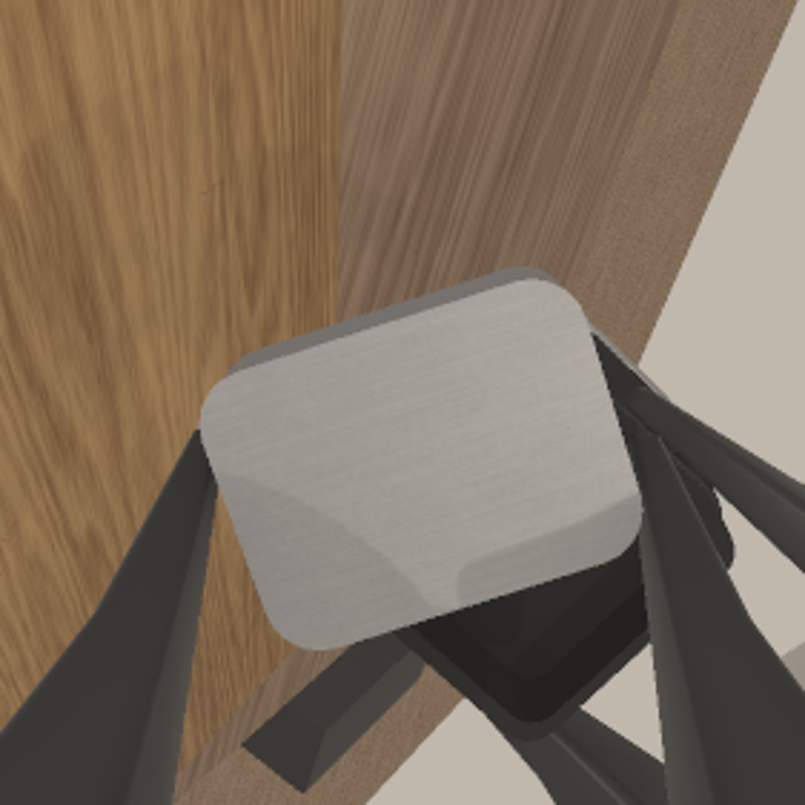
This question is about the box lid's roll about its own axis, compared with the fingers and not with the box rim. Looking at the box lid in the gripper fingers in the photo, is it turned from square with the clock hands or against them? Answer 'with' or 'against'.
against
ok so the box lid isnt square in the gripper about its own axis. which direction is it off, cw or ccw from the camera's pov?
ccw
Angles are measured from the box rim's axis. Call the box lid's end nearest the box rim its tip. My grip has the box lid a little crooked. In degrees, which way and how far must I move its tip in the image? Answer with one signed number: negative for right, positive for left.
-3°
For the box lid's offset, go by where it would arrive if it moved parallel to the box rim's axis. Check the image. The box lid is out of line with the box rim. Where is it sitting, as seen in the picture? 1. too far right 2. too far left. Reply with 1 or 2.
2
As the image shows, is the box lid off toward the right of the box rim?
No
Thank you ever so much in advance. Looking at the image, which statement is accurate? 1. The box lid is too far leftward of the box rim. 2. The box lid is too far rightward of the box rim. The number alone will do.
1
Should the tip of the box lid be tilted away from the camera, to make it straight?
No
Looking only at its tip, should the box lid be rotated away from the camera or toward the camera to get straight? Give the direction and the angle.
Toward the camera, 4°
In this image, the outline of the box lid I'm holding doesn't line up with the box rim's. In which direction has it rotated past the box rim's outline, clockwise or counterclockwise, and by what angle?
Clockwise, 28°.
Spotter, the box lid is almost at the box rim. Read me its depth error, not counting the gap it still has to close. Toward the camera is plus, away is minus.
+22.1 mm
